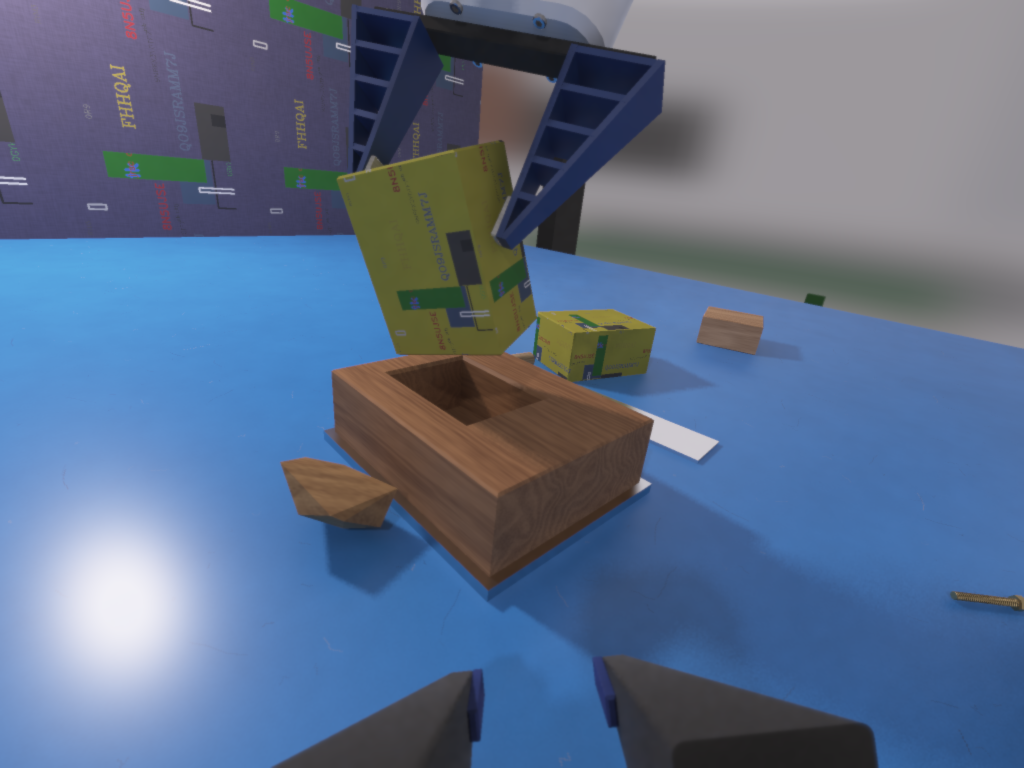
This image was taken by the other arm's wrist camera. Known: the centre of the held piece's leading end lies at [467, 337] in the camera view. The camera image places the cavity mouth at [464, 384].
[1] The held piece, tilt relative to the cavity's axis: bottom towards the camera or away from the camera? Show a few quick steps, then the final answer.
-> If it were straight, the held piece would be seen about 72° from end-on
It's seen about 70° from end-on
Its top leans 72 - 70 = 2° towards the camera, so its bottom points away from the camera
Final answer: away
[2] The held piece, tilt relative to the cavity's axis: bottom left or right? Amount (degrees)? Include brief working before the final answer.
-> Bottom at [467, 337]
50 mm back along its center line: [436, 216]
If it were straight, that would be at [475, 213]
The difference has a component of 38.9 px left
At about 2.65 px/mm, that's 38.9 / 2.65 = 14.7 mm
Its top leans asin(14.7 / 50) = 17° that way, so its bottom points right
Final answer: 17° right
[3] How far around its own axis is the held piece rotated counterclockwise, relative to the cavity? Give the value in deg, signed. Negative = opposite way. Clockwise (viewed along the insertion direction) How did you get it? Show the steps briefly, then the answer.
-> Across its bottom, its midline runs from [421, 338] to [519, 336]
Matched to the cavity, that would run from [435, 330] to [506, 346]
So it's rolled about 21° counterclockwise
Final answer: 21
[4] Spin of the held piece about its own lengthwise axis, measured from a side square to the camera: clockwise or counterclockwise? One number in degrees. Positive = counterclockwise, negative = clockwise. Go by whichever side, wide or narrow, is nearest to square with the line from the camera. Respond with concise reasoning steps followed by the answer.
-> Across its bottom, its midline runs from [421, 338] to [519, 336]
Square to the camera, that would run from [411, 351] to [523, 323]
So it's rolled about 35° clockwise
Final answer: -35
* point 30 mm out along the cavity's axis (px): [468, 319]
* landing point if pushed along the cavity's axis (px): [465, 384]
